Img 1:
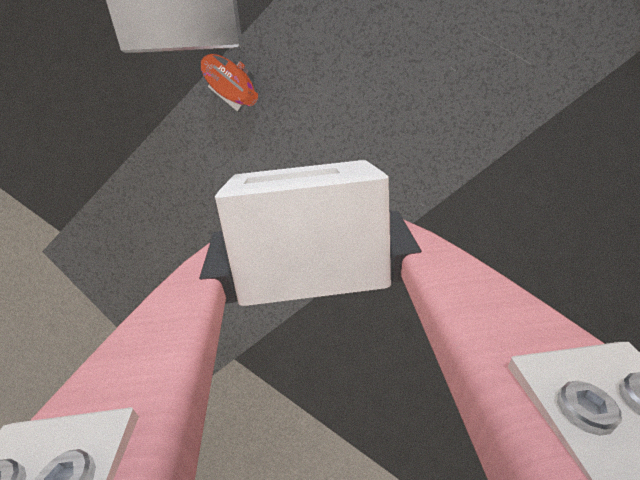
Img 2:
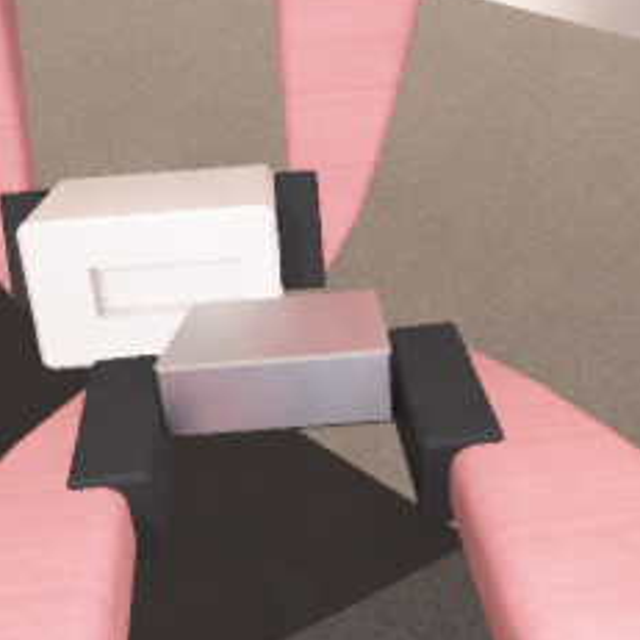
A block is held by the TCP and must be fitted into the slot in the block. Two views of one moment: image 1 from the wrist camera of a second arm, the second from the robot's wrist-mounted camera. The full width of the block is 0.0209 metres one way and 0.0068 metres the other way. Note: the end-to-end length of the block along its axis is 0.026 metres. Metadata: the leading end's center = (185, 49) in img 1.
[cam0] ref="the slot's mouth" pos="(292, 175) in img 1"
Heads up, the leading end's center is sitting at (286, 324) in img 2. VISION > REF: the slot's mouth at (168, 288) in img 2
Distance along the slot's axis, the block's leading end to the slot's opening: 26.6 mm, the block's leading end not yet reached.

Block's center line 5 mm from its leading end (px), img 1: (179, 18)
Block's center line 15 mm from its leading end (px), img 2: (280, 360)
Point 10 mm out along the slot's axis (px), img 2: (161, 314)
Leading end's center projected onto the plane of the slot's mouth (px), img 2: (283, 253)
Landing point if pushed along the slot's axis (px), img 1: (215, 187)
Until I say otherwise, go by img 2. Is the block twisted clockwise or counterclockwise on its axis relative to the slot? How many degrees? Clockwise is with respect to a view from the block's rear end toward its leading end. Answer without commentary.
1 degree counterclockwise
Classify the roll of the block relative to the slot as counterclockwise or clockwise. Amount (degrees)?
1 degree counterclockwise
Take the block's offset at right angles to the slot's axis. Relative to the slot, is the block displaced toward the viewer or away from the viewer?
Toward the viewer
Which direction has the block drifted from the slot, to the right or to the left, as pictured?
It has drifted to the right.
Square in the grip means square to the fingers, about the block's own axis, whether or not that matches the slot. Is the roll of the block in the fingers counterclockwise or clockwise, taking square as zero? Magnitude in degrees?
1 degree clockwise
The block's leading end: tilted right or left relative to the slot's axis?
Right
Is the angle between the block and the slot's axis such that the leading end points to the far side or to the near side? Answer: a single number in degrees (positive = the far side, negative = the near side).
8
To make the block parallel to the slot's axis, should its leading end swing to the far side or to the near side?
Near side
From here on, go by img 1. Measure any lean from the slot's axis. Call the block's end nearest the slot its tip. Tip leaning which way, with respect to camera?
Away from the camera.
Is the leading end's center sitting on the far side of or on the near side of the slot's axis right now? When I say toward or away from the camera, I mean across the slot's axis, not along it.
Near side
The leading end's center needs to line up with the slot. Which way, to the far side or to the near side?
Far side
